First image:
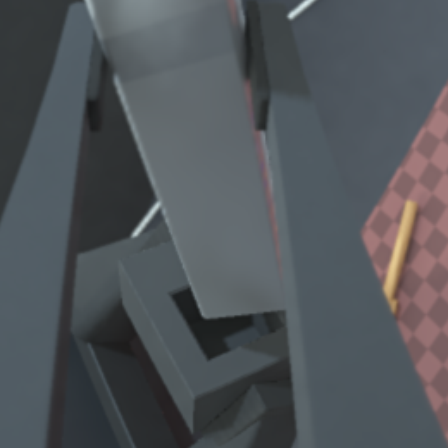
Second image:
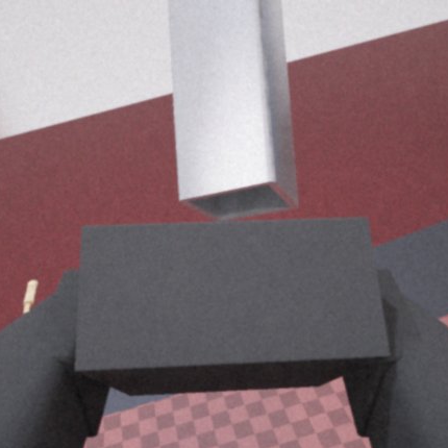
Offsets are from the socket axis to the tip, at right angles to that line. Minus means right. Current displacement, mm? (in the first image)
-3 mm
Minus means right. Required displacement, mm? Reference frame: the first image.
3 mm
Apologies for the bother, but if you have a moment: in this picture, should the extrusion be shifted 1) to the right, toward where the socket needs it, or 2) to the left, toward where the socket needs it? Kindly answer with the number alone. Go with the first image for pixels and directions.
2
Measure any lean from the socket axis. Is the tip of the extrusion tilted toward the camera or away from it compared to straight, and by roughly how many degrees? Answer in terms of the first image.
Away from the camera, 5°
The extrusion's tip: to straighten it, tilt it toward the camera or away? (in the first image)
Toward, by 5°.
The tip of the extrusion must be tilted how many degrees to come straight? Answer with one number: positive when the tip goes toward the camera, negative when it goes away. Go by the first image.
+5°
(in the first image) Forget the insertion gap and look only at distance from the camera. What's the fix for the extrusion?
Move it toward the camera.
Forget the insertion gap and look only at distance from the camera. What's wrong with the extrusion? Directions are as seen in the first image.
Too far from the camera.
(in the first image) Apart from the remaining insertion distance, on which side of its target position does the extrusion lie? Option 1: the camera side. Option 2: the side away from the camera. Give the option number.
2
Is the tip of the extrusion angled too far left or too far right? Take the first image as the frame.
Too far right
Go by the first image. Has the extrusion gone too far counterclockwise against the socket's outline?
No
